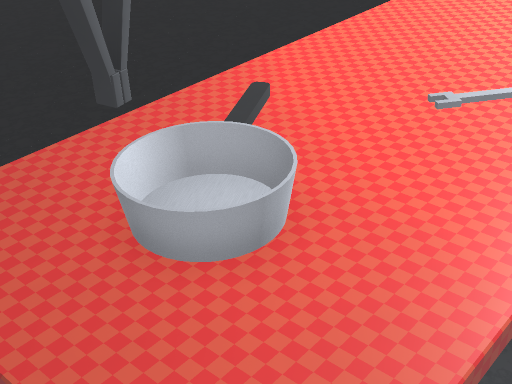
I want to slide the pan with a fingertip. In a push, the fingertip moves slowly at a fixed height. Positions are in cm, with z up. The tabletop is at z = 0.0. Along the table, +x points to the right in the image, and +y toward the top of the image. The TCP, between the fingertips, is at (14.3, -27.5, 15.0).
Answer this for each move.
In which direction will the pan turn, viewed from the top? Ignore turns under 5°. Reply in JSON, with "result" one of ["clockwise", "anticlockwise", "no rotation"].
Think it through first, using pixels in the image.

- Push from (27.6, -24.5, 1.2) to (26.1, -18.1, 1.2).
Center of mass: (209, 192)
Path: (296, 229) to (276, 192)
Looking along the push, its line passes 6.4 cm right of the center of mass.
Pushing on the right turns it counterclockwise.
Answer: {"result": "anticlockwise"}
